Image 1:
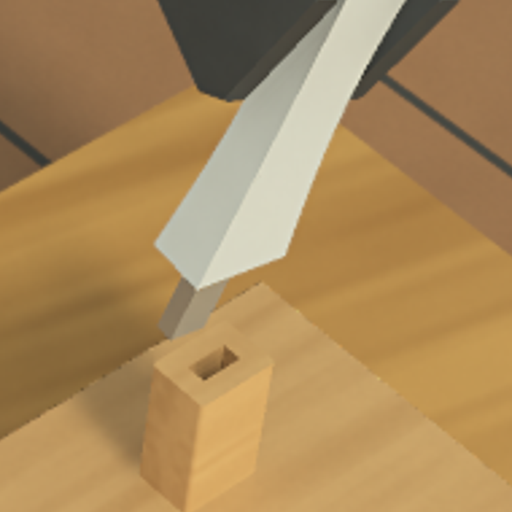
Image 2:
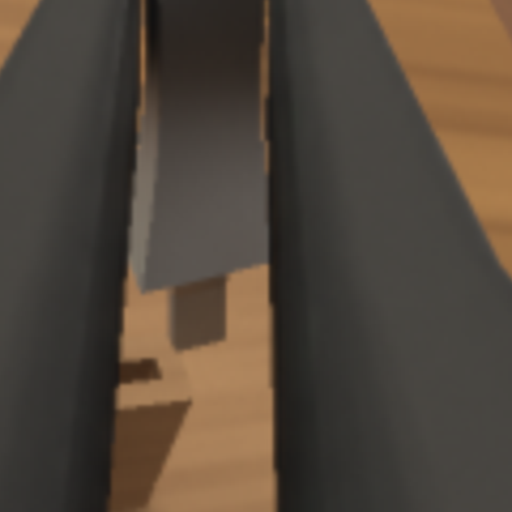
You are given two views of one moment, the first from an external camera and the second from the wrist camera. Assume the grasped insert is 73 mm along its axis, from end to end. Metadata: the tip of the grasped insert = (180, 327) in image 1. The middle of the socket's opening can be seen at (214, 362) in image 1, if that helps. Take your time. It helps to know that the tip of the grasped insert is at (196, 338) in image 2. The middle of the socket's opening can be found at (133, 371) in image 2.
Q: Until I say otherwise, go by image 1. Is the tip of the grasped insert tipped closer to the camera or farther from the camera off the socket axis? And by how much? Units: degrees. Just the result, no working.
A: Closer, 4 deg

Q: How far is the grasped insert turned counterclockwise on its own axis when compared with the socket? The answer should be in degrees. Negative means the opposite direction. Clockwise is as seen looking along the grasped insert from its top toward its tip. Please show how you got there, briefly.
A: Across its tip, its midline runs from (173, 320) to (186, 334)
Matched to the socket, that would run from (173, 320) to (187, 334)
So it's rolled about 1° clockwise
Answer: -1

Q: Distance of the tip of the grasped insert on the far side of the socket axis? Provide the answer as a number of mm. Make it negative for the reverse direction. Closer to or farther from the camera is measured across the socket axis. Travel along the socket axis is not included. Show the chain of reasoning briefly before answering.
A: Image 1: tip at (180, 327), socket at (214, 362)
Image 2: tip at (196, 338), socket at (133, 371)
Let g be the gap along the axis, d the offset away from image 1's camera, and s the offset to the right in image 1
s ≈ -3.0 mm
In image 1 it looks 2.3 mm out along the axis: 0.69 g + 0.72 d + 0.01 s = 2.3
In image 2 it looks 3.6 mm out along the axis: 0.64 g - 0.74 d + 0.2 s = 3.6
Solving: g = 4.9 mm, d = -1.4 mm
Answer: -1.4

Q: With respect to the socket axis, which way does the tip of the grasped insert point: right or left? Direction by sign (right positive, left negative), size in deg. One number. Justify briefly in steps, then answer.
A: Tip at (180, 327)
30 mm back along its center line: (333, 29)
If it were straight, that would be at (223, 22)
The difference has a component of 109.9 px right
At about 14.55 px/mm, that's 109.9 / 14.55 = 7.6 mm
Its top leans asin(7.6 / 30) = 15° that way, so its tip points left
Answer: -15
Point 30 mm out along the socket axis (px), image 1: (260, 67)
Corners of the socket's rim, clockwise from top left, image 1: (187, 367), (224, 345), (240, 358), (203, 381)
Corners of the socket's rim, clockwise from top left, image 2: (104, 363), (155, 357), (162, 379), (111, 385)
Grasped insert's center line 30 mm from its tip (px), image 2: (205, 6)
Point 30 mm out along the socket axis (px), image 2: (252, 79)
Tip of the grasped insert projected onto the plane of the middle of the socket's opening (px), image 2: (178, 381)
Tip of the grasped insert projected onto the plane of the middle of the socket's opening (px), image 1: (173, 370)
